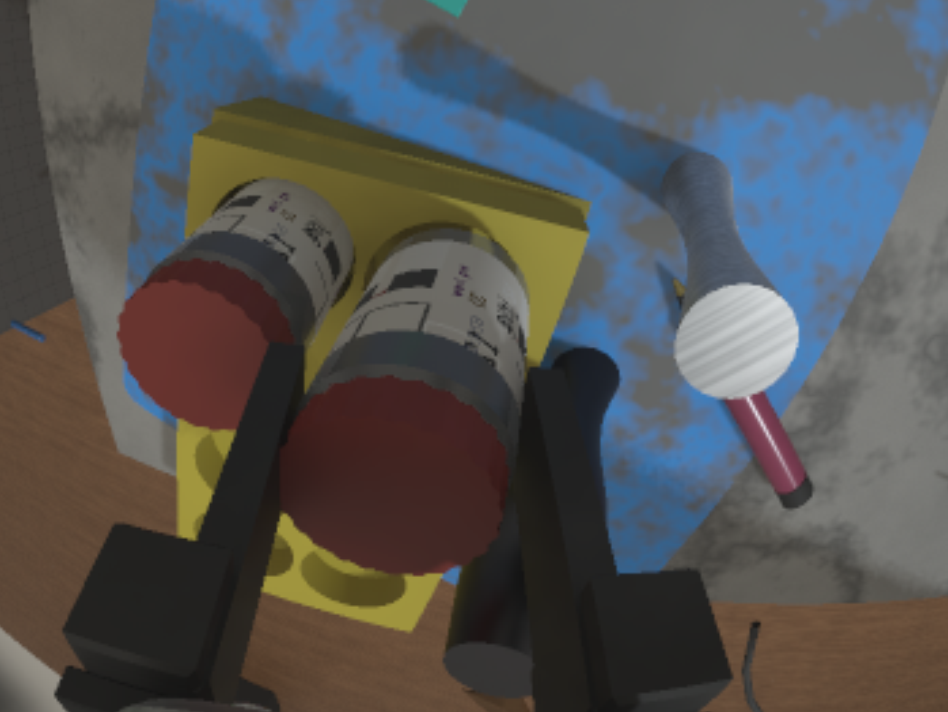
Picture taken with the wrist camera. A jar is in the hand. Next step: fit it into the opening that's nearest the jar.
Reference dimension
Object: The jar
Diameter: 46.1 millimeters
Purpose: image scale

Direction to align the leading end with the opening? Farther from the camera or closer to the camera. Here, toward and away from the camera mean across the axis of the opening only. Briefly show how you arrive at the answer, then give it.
Leading end at (451, 298), opening at (442, 296)
Gap along the axis ≈ 12.1 mm
Pushed straight in, it lands at (454, 280)
Its miss has a component of 18.2 px closer to the camera
Scale that way ≈ 2.8 px/mm
Offset = 18.2 / 2.8 = 6.5 mm
So: Farther
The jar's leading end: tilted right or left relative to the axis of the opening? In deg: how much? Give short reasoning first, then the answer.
Leading end at (451, 298)
50 mm back along its center line: (418, 402)
If it were straight, that would be at (433, 405)
The difference has a component of 15.5 px left
At about 4.46 px/mm, that's 15.5 / 4.46 = 3.5 mm
Its back end leans asin(3.5 / 50) = 4° that way, so its leading end points right
So: 4° right
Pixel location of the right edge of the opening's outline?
(521, 308)
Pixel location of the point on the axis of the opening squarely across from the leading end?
(438, 315)
